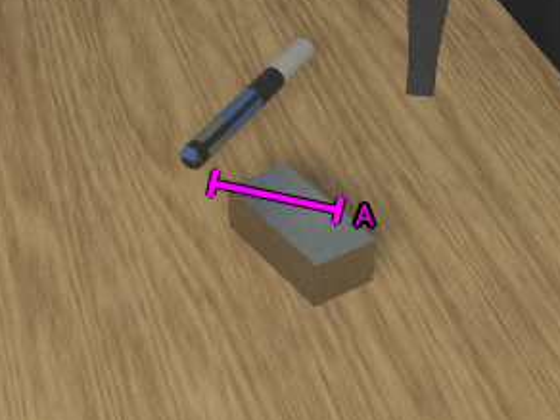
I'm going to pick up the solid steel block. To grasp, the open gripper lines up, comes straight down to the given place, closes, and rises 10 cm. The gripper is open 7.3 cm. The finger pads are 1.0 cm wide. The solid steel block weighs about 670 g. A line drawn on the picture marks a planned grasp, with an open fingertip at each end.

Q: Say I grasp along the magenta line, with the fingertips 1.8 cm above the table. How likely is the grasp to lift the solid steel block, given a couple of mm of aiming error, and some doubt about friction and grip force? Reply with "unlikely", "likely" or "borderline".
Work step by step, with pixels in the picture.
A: Open fingertips: (213, 183) and (338, 210)
Way in: clear.
The fingers overlap it by 1.0 cm from their tips.
They meet a corner or a slope.
That's too steep for friction to hold.
Answer: unlikely
